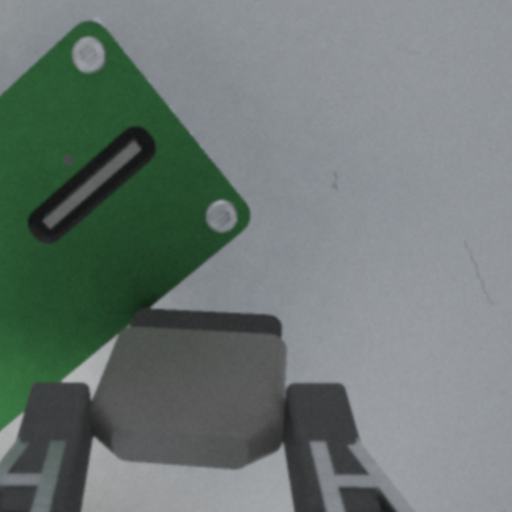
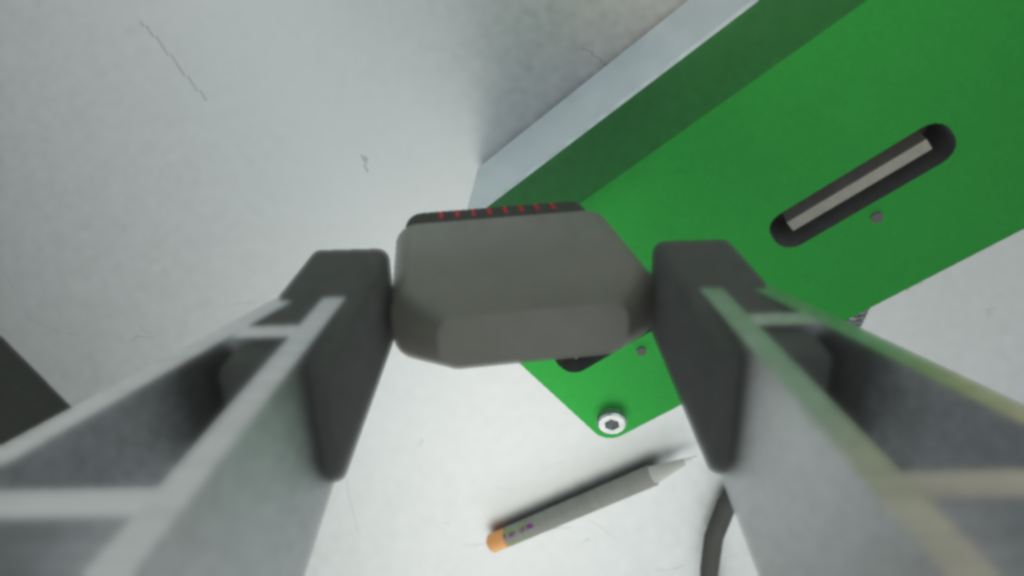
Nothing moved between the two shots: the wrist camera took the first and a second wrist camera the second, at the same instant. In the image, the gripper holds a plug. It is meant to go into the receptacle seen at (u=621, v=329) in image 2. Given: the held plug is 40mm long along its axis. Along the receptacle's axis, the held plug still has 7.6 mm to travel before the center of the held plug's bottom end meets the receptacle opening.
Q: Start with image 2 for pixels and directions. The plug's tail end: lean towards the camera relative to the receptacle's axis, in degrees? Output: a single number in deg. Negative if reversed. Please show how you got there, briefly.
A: If it were straight, the plug would be seen about 31° from end-on
It's seen about 19° from end-on
Its tail end leans 31 - 19 = 12° closer to the camera, so its leading end points farther from the camera
Final answer: 12
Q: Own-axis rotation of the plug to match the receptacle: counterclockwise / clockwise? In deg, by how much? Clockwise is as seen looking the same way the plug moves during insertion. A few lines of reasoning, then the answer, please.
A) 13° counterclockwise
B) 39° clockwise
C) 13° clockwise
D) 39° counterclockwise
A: Across its leading end, its midline runs from [405, 234] to [585, 219]
Matched to the receptacle, that would run from [431, 285] to [565, 165]
So it's rolled about 39° clockwise
Final answer: D
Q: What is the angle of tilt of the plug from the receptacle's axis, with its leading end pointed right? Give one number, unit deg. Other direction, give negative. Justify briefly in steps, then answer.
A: Leading end at [496, 226]
30 mm back along its center line: [522, 300]
If it were straight, that would be at [475, 342]
The difference has a component of 47.1 px right
At about 7.74 px/mm, that's 47.1 / 7.74 = 6.1 mm
Its tail end leans asin(6.1 / 30) = 12° that way, so its leading end points left
Final answer: -12
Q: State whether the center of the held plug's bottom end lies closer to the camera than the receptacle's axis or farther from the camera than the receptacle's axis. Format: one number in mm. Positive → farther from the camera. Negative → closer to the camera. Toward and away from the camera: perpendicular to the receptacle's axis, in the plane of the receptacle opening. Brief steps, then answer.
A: Leading end at [496, 226], receptacle at [621, 329]
Gap along the axis ≈ 7.6 mm
Pushed straight in, it lands at [500, 205]
Its miss has a component of 121.4 px closer to the camera
Scale that way ≈ 4.52 px/mm
Offset = 121.4 / 4.52 = 26.9 mm
Final answer: -26.9
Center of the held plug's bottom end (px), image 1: [207, 325]
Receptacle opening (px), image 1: [91, 186]
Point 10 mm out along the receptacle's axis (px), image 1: [89, 193]
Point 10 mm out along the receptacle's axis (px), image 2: [624, 363]
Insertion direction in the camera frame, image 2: [0.07, -0.57, 0.82]
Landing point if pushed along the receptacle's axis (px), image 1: [203, 314]
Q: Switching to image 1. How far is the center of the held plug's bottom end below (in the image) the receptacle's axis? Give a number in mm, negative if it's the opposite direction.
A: 26.9
